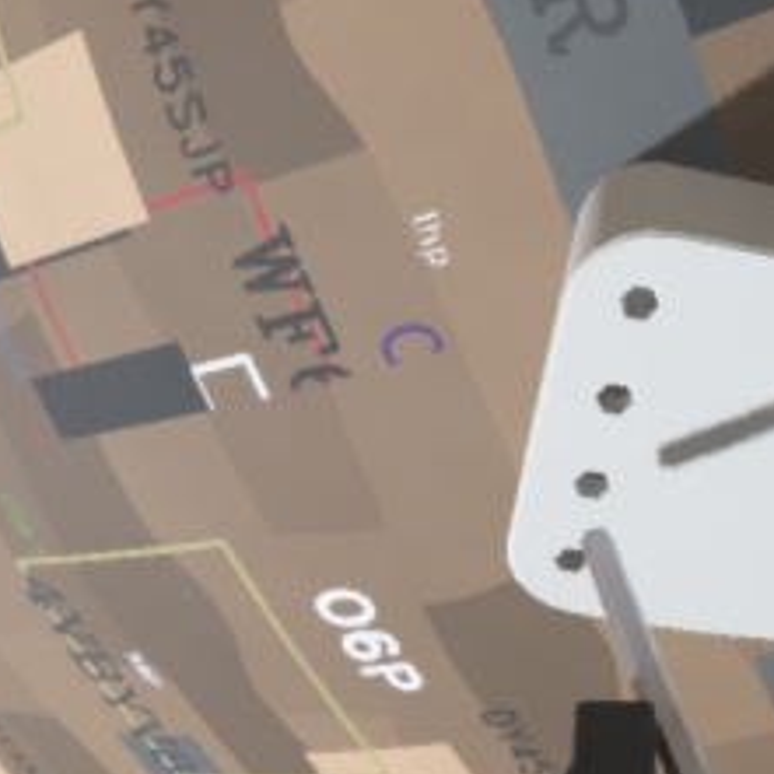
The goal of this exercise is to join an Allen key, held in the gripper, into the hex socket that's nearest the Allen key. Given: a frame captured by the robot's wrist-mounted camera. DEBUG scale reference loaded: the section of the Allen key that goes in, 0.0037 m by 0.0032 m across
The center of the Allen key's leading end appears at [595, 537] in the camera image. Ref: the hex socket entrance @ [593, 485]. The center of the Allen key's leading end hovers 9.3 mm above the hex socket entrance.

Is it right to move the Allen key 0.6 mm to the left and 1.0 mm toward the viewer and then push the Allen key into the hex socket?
No. Tilt the Allen key's back end 15° to the left and 4° toward the viewer, pivoting on its tip. Roll it 14° clockwise, as seen from its back end. Then make that move, and guide it straight in.
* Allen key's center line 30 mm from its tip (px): [675, 743]
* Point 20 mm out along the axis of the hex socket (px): [585, 590]
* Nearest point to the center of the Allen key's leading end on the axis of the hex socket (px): [589, 530]
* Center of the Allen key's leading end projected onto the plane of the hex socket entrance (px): [597, 492]
